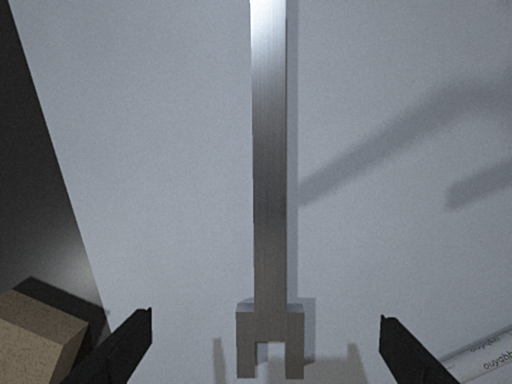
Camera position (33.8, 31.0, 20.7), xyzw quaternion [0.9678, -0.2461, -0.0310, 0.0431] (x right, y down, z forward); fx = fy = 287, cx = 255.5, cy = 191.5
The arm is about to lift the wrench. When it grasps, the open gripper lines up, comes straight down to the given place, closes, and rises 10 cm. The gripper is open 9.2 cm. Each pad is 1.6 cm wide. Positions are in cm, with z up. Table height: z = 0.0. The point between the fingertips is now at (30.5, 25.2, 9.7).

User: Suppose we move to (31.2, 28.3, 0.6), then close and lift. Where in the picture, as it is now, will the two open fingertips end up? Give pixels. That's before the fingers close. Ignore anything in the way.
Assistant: (189, 212) and (319, 215)

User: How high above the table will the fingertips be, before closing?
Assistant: 0.6 cm

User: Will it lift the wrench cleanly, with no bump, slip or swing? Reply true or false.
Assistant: true
